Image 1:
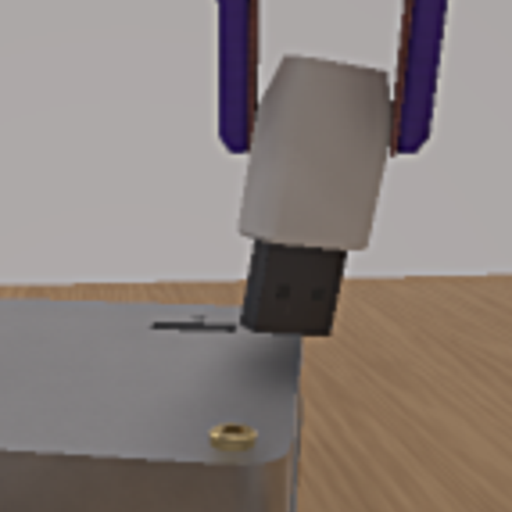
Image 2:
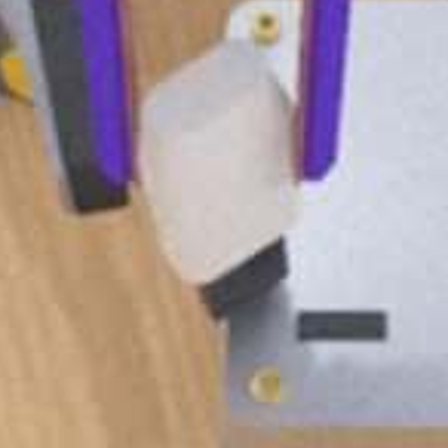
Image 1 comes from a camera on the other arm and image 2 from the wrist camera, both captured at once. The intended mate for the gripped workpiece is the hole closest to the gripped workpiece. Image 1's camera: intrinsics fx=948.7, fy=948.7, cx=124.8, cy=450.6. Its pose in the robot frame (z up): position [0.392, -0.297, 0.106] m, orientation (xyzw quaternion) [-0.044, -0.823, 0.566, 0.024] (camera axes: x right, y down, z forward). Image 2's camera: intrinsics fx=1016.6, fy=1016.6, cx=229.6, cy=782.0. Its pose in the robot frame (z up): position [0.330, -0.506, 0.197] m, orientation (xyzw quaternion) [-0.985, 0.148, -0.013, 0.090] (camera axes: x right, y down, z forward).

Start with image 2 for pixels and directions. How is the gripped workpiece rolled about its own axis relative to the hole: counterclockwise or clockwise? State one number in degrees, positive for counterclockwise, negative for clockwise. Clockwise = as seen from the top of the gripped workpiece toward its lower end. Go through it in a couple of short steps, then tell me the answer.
Across its lower end, its midline runs from [207, 313] to [282, 263]
Matched to the hole, that would run from [200, 292] to [289, 284]
So it's rolled about 31° counterclockwise
So: 31

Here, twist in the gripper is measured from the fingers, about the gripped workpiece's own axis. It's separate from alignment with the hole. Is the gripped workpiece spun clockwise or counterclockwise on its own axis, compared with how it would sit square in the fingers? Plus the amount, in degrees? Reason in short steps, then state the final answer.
Across its lower end, its midline runs from [207, 313] to [282, 263]
Square in the fingers, that would run from [200, 292] to [289, 284]
So it's rolled about 31° counterclockwise
So: 31 deg counterclockwise

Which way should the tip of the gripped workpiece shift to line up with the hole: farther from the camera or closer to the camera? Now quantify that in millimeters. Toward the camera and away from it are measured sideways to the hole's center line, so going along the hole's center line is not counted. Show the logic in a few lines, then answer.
Image 2: lower end at [244, 288], hole at [341, 326]
Image 1: lower end at [284, 331], hole at [193, 326]
Let g be the gap along the axis, d the offset away from image 2's camera, and s the offset to the right in image 2
s ≈ -13.5 mm
In image 2 it looks 2.7 mm out along the axis: 0.57 g + 0.82 d + 0.06 s = 2.7
In image 1 it looks -0.5 mm out along the axis: 0.97 g - 0.23 d + 0.05 s = -0.5
Solving: g = 1.0 mm, d = 3.6 mm
So: 3.6 mm closer

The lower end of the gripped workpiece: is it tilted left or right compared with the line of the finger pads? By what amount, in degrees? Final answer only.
8 deg right

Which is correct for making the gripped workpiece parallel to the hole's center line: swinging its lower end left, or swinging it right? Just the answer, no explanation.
left

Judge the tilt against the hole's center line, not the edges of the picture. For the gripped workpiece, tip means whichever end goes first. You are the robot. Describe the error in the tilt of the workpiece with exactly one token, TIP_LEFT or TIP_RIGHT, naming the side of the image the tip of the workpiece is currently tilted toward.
TIP_RIGHT

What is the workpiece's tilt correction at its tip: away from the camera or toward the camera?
The tip needs 4° toward the camera.

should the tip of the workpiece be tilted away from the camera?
no
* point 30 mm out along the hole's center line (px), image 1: [197, 104]
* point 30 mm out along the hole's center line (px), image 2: [372, 149]
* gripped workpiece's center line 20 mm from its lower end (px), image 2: [224, 184]
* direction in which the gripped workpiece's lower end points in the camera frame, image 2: [0.13, 0.12, 0.98]
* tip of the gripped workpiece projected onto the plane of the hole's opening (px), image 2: [244, 293]
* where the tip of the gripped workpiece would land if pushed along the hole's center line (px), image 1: [284, 338]

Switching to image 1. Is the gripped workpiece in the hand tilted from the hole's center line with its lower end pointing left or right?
left

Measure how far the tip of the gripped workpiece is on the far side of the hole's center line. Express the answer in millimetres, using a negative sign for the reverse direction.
-6.0

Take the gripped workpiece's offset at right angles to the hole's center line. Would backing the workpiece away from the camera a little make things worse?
No
